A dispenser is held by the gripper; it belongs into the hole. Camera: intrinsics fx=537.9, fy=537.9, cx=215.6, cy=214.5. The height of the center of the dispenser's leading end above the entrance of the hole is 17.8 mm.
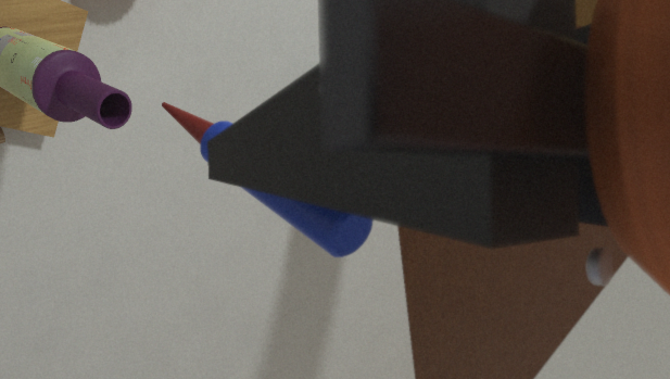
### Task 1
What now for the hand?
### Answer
Tilt the dispenser's tail end 6° toward the top of the picture and 3° away from the viewer, pivoting on its tip. Shift the dispenser 9 mm toward the bottom of the picture and 7 mm toward the viewer. Then guide it straight in.
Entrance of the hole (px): (115, 109)
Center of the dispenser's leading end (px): (163, 104)
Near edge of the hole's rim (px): (101, 103)
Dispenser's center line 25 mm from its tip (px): (198, 128)
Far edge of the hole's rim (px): (128, 115)
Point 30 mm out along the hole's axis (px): (157, 130)
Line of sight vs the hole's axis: 32°
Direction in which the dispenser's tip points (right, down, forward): [-0.53, -0.46, 0.71]
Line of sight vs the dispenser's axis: 33°
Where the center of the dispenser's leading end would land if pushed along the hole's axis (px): (138, 94)
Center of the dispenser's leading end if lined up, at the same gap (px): (139, 121)
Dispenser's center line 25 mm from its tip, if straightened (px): (204, 121)
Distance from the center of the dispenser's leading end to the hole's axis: 12 mm
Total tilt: 7°
